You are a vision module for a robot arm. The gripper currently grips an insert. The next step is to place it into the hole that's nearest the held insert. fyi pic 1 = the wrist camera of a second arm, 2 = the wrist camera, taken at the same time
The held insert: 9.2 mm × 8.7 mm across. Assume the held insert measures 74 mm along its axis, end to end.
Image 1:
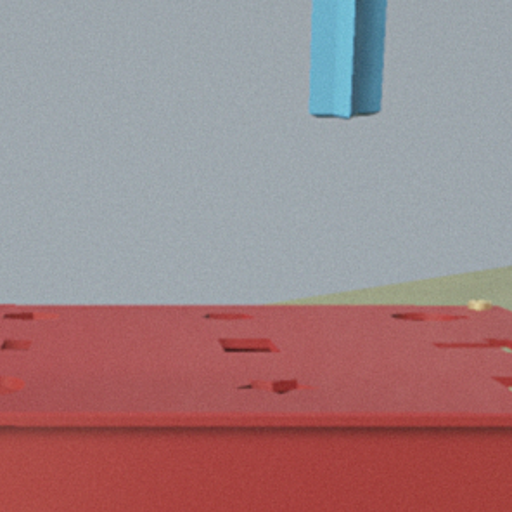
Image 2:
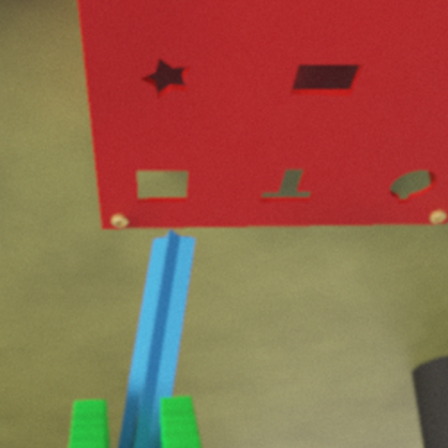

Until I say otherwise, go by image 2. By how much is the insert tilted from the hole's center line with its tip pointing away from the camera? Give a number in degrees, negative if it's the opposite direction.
3

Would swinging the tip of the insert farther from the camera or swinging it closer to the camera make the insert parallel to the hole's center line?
Closer

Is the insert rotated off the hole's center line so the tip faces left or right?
Right

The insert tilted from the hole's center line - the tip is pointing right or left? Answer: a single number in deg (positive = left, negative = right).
-11

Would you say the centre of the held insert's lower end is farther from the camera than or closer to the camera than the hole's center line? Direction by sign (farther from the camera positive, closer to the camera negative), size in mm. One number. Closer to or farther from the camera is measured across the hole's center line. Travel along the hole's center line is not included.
7.4

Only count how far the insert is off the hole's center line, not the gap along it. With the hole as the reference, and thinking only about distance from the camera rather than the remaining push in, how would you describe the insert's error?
Further from the camera than the target

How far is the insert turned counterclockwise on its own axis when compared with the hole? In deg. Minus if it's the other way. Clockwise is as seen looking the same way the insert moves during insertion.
0
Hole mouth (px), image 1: [275, 385]
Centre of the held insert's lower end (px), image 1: [342, 115]
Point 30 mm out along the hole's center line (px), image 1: [283, 155]
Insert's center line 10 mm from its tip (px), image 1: [346, 32]
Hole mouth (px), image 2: [167, 79]
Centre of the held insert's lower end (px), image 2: [176, 240]
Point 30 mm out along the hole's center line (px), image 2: [175, 199]
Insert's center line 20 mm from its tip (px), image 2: [163, 323]
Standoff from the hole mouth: 35.0 mm
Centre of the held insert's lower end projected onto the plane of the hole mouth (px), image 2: [167, 104]
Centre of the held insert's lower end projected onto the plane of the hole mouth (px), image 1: [330, 385]

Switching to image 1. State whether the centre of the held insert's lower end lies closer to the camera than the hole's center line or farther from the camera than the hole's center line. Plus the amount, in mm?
1.4 mm farther

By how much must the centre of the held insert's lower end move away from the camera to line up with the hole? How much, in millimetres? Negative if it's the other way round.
-1.4

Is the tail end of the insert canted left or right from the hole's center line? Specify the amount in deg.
0°
